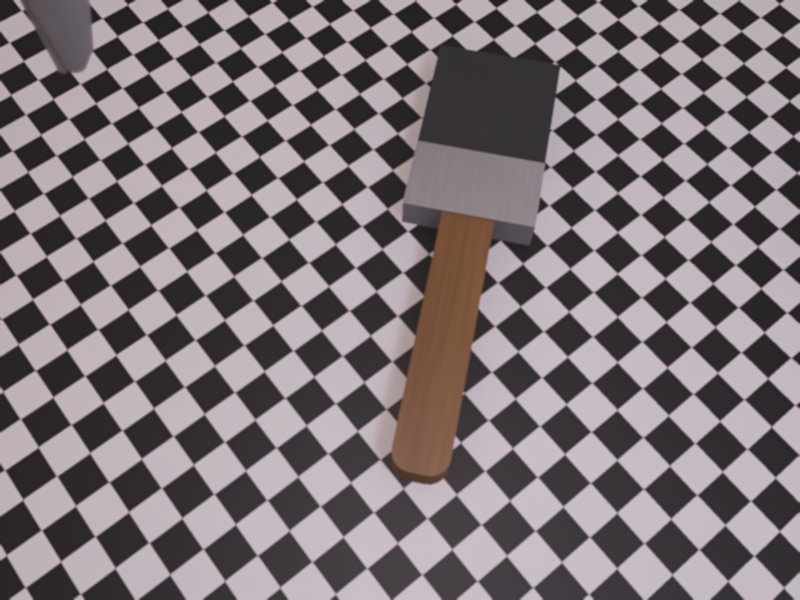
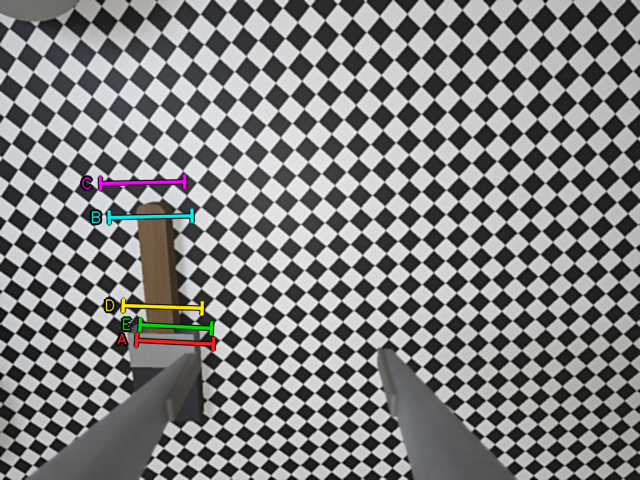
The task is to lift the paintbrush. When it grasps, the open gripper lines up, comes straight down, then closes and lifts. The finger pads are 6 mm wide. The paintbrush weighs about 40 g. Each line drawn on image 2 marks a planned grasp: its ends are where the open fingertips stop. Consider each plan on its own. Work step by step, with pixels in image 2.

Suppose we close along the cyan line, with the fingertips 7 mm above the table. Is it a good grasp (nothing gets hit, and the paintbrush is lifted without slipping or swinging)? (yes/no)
Open fingertips: [109, 217] and [192, 215]
Way in: clear.
The fingers overlap it by 5 mm from their tips.
Width at the pads: 17 mm
Once gripped, the pads press on it head-on.
Weight: about 40 g
Center of mass: [164, 335], 86 mm horizontally from the middle of where it's gripped
The pads can hold that.
Answer: yes

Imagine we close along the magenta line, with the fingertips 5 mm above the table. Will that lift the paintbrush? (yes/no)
Open fingertips: [100, 183] and [184, 181]
Way in: clear.
Between the pads: nothing. They close 10 mm to the side of it.
Answer: no

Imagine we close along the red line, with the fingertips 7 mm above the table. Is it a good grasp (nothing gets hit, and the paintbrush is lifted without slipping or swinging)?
Open fingertips: [136, 340] and [213, 344]
Way in: a finger hits the paintbrush at [133, 347].
Answer: No.
